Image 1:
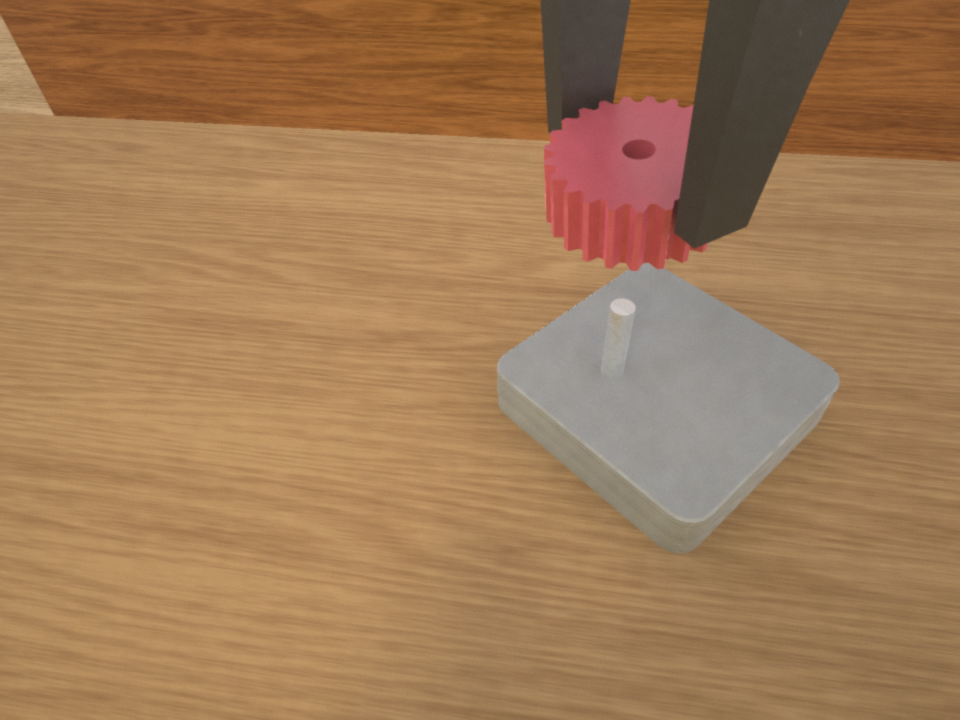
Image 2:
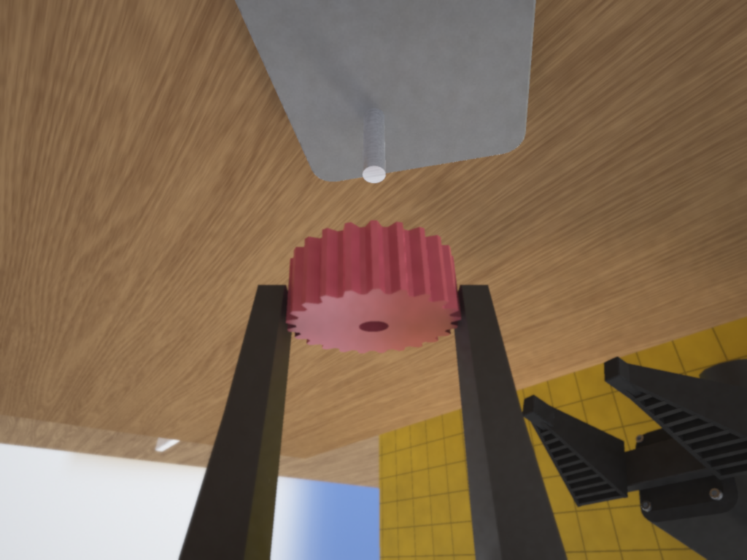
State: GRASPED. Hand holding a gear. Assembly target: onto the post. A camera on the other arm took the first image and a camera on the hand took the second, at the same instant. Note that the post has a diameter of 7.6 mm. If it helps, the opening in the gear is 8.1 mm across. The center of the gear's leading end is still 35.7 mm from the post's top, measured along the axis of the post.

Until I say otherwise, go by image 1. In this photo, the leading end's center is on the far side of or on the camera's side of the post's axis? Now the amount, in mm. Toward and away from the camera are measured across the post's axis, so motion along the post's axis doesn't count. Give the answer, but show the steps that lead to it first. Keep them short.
Image 1: leading end at [633, 208], post at [622, 306]
Image 2: leading end at [371, 266], post at [374, 174]
Let g be the gap along the axis, d the offset away from image 1's camera, and s the offset to the right in image 1
s ≈ -1.5 mm
In image 1 it looks 25.9 mm out along the axis: 0.74 g + 0.68 d = 25.9
In image 2 it looks 25.7 mm out along the axis: 0.69 g - 0.49 d - 0.53 s = 25.7
Solving: g = 35.6 mm, d = -0.7 mm
So: Camera's side, 0.7 mm

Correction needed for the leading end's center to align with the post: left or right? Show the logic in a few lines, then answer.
Leading end at [633, 208], post at [622, 306]
Gap along the axis ≈ 35.7 mm
Pushed straight on, it lands at [617, 307]
Its miss has a component of 5.2 px left
Scale that way ≈ 3.35 px/mm
Offset = 5.2 / 3.35 = 1.6 mm
So: Right

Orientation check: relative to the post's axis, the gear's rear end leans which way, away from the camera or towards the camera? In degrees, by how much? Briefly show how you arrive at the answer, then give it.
Leading end at [633, 208]
10 mm back along its center line: [636, 177]
If it were straight, that would be at [639, 175]
The difference has a component of 2.0 px towards the camera
At about 2.19 px/mm, that's 2.0 / 2.19 = 0.9 mm
Its rear end leans asin(0.9 / 10) = 5° that way, so its leading end points away from the camera
So: Towards, 5°

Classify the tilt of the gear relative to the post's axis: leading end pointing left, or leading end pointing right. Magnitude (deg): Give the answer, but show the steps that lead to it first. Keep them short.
Leading end at [633, 208]
10 mm back along its center line: [636, 177]
If it were straight, that would be at [639, 175]
The difference has a component of 2.2 px left
At about 4.02 px/mm, that's 2.2 / 4.02 = 0.5 mm
Its rear end leans asin(0.5 / 10) = 3° that way, so its leading end points right
So: Right, 3°
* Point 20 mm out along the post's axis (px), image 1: [631, 255]
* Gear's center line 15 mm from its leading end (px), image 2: [373, 314]
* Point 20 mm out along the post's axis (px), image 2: [374, 221]
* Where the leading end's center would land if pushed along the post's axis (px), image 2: [372, 178]

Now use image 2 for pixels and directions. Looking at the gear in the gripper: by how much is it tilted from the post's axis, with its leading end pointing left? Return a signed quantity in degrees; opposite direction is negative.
2

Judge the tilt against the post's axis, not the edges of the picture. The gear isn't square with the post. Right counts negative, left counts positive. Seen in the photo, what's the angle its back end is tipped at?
-2°
